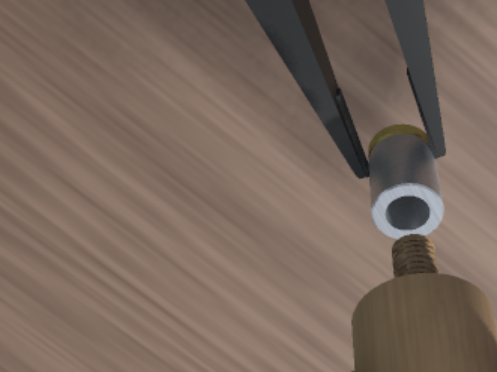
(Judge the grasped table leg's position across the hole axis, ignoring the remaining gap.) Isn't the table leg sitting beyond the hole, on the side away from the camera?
No

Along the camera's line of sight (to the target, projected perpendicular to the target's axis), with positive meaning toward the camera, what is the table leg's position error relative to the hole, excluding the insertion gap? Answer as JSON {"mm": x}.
{"mm": 3.1}

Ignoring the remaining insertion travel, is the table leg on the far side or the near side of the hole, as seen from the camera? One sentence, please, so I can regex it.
It is on the near side.

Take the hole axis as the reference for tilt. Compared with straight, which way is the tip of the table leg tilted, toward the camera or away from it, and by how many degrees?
Toward the camera, 3.0°

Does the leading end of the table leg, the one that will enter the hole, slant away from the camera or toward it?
toward
